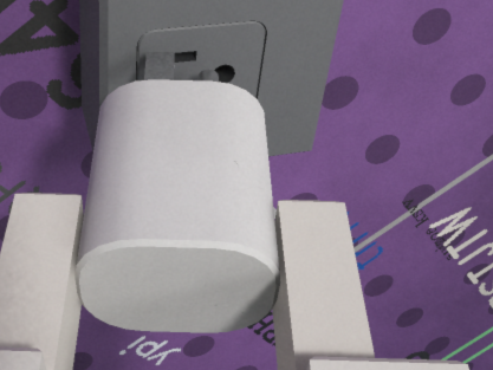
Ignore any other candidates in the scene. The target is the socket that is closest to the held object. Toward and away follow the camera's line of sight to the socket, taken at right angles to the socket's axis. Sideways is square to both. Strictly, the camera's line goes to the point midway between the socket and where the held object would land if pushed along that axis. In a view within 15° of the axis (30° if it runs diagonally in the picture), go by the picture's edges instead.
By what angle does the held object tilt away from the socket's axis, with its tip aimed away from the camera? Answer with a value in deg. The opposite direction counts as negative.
0

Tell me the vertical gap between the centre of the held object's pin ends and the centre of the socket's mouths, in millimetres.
3.1 mm

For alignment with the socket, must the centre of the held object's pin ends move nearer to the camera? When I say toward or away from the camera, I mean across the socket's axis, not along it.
No

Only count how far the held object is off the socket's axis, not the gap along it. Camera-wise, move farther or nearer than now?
Farther

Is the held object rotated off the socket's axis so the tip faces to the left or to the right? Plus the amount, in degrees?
Right, 18 degrees

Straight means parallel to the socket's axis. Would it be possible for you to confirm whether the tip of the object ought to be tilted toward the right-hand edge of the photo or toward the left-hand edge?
It ought to be tilted toward the left-hand edge.

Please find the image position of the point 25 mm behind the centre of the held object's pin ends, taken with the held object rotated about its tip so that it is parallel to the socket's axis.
(215, 143)

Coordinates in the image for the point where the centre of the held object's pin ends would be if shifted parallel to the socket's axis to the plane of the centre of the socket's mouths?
(179, 67)

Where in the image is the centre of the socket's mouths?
(200, 77)

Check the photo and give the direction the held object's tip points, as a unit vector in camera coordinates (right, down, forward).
[0.02, -0.66, 0.75]

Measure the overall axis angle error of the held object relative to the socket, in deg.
18 degrees
